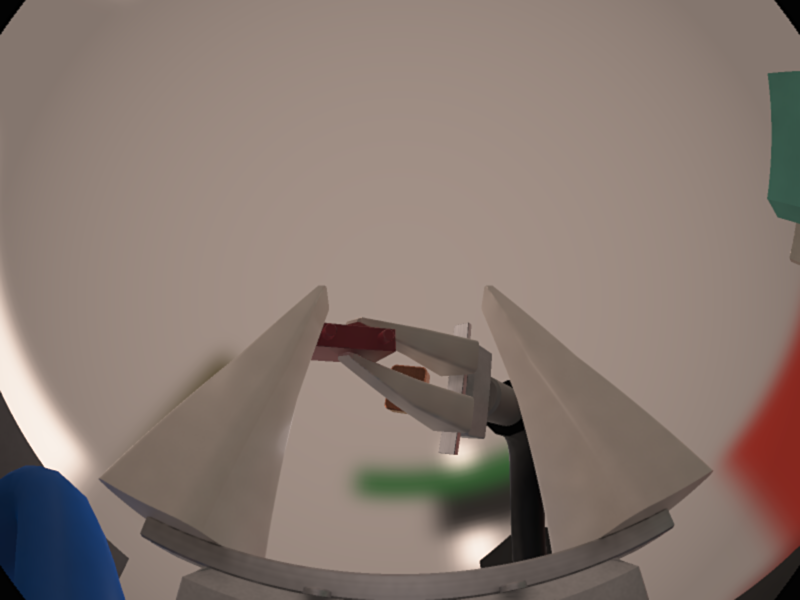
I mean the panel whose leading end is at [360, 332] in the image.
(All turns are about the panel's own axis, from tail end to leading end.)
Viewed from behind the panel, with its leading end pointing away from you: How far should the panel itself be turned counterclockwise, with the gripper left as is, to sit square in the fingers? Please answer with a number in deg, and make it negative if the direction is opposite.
+13
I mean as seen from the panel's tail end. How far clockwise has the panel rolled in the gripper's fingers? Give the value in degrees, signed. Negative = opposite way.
+13
